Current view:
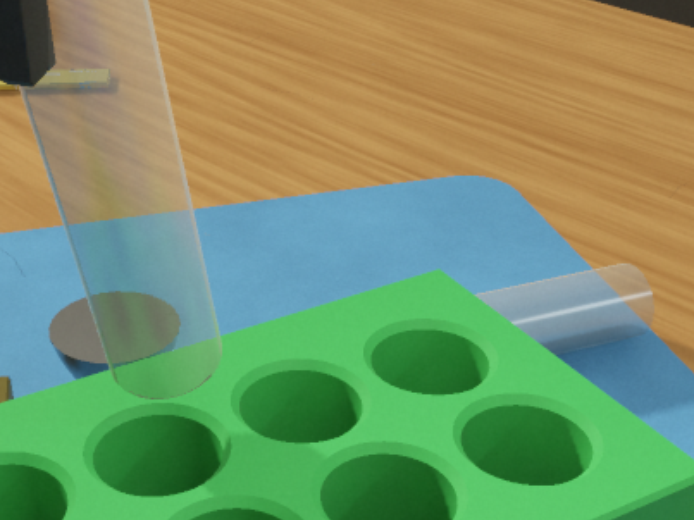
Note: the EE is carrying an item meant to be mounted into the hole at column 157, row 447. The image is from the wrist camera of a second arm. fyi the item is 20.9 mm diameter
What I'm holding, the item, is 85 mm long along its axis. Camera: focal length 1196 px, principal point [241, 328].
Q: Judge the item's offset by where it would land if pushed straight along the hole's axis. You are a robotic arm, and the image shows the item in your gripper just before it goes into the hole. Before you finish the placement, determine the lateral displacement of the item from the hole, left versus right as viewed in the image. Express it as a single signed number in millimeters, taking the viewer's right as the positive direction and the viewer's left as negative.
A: +3 mm

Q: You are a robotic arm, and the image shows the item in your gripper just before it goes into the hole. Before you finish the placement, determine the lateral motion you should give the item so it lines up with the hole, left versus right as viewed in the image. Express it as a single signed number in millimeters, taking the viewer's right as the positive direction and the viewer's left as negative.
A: -3 mm

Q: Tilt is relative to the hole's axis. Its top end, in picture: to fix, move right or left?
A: right

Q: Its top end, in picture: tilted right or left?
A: left

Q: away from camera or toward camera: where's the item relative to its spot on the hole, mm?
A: away from camera, 12 mm

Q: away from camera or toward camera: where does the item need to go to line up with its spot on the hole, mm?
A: toward camera, 12 mm

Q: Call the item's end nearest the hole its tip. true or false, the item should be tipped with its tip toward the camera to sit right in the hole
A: true

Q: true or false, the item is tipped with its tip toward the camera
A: false

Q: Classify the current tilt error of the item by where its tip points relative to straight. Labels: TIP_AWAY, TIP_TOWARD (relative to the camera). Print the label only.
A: TIP_AWAY
